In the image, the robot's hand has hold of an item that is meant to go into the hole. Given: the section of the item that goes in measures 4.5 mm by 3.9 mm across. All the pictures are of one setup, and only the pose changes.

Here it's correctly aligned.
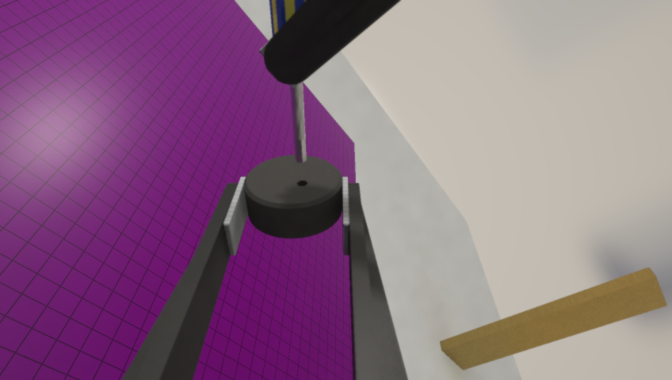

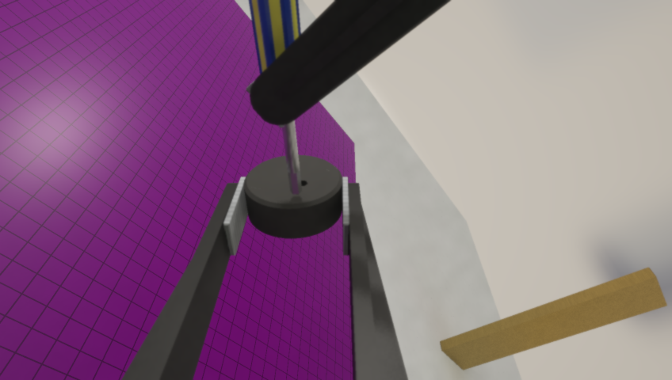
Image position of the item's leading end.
(296, 191)
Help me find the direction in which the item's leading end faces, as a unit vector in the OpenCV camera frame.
[0.03, 0.78, 0.63]

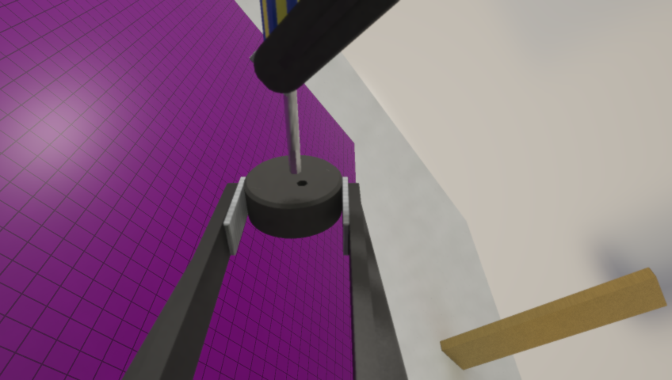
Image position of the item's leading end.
(295, 171)
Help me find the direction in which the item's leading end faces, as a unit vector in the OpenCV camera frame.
[0.00, 0.82, 0.57]

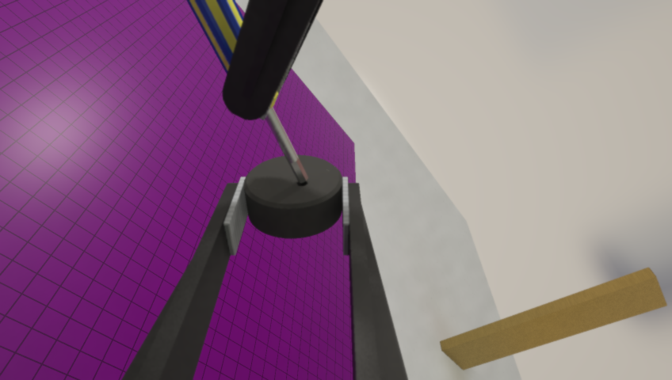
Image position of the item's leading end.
(303, 180)
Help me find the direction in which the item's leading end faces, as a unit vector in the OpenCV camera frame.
[0.36, 0.77, 0.52]

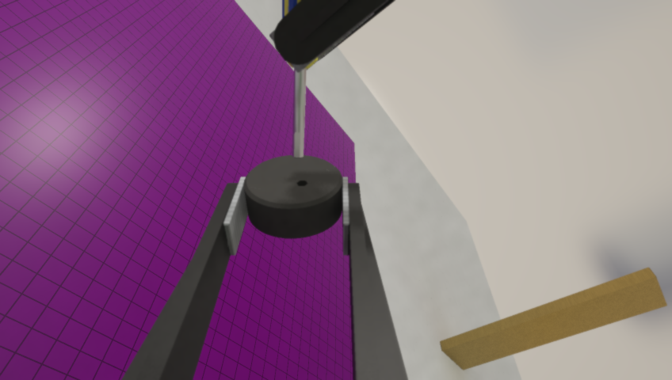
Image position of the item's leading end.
(297, 156)
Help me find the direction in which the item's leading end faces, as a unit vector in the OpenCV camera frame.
[-0.06, 0.93, 0.35]

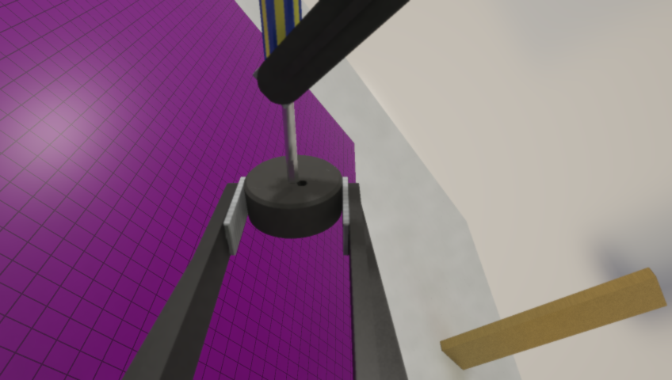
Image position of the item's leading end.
(293, 181)
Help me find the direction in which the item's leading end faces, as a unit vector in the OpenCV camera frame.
[0.01, 0.88, 0.48]

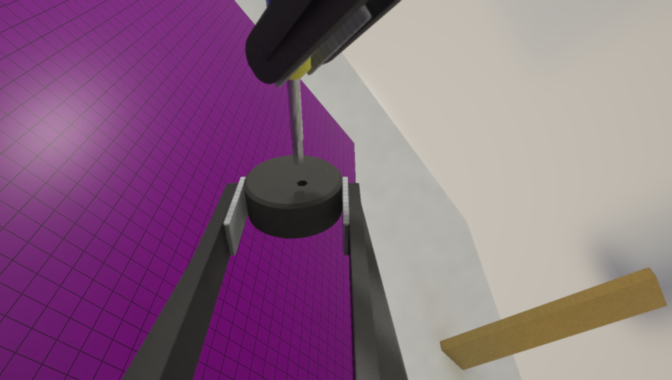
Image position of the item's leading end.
(298, 162)
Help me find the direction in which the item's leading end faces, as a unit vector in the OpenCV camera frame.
[0.00, 0.82, 0.58]
